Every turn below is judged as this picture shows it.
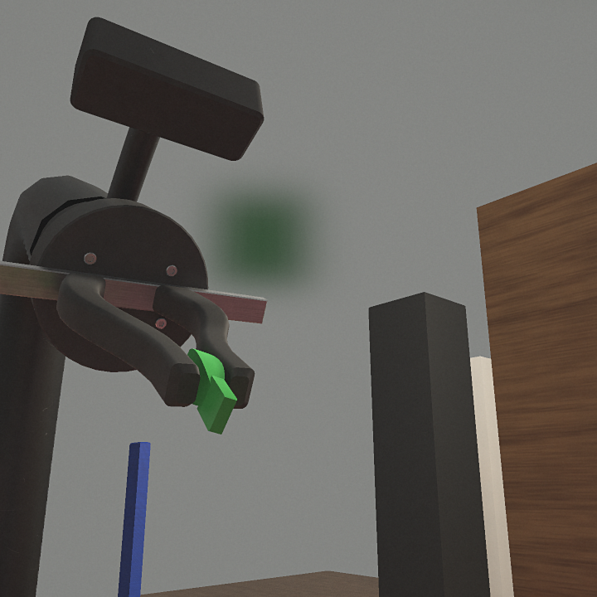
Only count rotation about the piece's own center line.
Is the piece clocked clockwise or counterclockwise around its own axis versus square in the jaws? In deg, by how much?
clockwise, 11°
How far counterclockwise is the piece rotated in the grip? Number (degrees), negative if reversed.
-11
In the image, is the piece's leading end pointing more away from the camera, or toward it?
toward
